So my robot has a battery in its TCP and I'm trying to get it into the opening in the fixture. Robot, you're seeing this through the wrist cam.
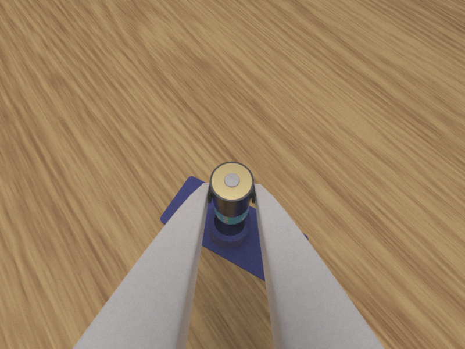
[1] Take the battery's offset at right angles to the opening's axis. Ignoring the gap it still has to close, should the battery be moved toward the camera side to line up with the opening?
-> Yes
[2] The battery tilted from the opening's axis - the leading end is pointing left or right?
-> right
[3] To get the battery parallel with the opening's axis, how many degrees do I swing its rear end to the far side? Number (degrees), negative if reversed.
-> 2
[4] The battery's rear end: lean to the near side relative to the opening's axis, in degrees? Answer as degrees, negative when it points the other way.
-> 2
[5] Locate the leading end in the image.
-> [231, 207]
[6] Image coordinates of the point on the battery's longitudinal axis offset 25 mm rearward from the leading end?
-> [231, 196]
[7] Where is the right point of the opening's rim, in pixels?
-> [245, 223]
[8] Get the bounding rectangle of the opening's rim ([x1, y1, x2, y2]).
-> [214, 205, 245, 235]
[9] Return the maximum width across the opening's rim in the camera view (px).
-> 31
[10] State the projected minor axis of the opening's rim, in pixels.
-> 30
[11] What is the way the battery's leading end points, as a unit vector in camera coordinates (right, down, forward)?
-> [-0.01, 0.43, 0.90]
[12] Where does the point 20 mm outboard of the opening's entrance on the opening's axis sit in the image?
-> [231, 212]
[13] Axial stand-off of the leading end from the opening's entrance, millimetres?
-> Can't tell exactly at this size: about 10 to 31 mm. A closer look would help.
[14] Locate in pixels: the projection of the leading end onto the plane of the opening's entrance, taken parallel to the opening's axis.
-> [229, 215]
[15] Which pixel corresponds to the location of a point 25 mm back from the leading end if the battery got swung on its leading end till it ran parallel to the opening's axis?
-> [234, 195]
